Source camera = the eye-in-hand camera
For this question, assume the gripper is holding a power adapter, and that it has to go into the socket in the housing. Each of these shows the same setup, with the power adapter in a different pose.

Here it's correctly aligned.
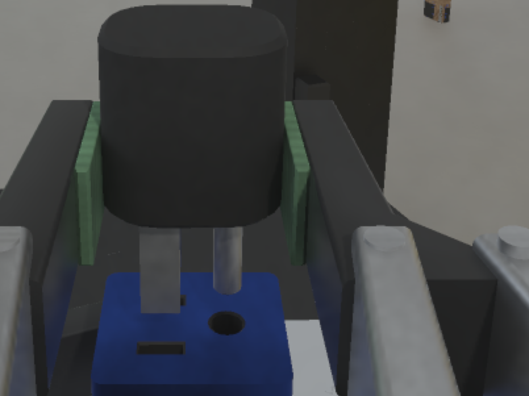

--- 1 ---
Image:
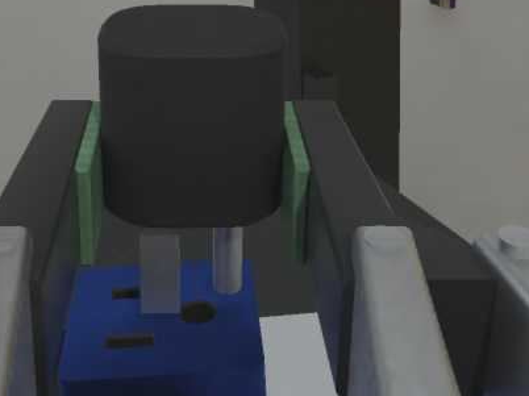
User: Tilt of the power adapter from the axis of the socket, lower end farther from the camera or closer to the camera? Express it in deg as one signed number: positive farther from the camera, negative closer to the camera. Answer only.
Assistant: 1
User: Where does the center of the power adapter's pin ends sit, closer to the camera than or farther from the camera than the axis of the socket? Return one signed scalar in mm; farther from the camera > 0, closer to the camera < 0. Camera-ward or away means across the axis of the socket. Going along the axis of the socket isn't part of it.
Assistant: 2
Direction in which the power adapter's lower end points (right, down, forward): [0.00, 0.95, 0.30]
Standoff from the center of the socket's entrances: 3 mm

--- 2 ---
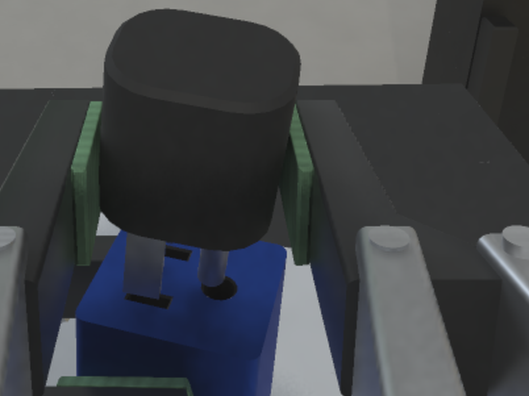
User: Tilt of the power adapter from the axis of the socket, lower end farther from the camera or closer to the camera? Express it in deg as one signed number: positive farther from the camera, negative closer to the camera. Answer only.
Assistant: 7
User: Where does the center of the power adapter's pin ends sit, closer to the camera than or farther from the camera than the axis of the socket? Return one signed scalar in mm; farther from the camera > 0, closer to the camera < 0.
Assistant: -1
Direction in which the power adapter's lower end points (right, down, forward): [-0.10, 0.84, 0.53]
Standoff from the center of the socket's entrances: 2 mm

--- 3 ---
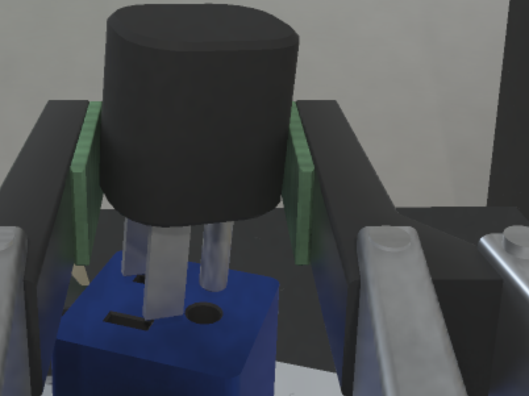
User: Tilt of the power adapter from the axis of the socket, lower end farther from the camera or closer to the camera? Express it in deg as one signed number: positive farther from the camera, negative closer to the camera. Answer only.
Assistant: 1
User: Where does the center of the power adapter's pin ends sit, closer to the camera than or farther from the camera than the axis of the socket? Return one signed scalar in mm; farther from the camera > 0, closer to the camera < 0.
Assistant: -1
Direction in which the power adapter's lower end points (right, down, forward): [-0.08, 0.96, 0.25]
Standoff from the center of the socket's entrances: 4 mm
